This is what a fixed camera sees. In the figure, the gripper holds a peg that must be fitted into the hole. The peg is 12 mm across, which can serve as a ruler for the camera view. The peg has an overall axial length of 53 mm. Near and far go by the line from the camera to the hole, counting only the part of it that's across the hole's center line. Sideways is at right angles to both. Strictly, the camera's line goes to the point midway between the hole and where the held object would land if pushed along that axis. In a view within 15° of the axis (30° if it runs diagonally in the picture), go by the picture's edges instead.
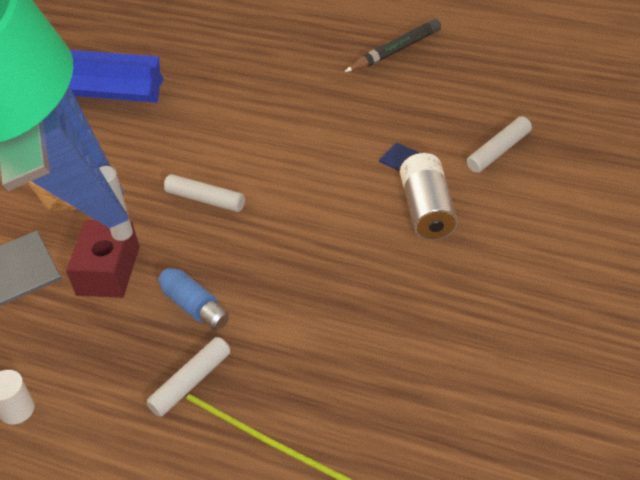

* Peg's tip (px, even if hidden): (122, 233)
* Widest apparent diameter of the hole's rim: 22 px
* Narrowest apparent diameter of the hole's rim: 16 px
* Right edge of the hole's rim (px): (113, 244)
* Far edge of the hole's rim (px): (100, 240)
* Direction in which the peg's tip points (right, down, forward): [0.02, 0.61, 0.80]
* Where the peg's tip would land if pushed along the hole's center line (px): (125, 243)
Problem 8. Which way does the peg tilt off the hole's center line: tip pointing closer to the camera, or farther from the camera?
Farther
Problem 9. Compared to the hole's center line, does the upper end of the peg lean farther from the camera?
No
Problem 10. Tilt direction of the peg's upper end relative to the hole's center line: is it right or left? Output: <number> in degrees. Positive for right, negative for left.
+1
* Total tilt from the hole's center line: 6 degrees
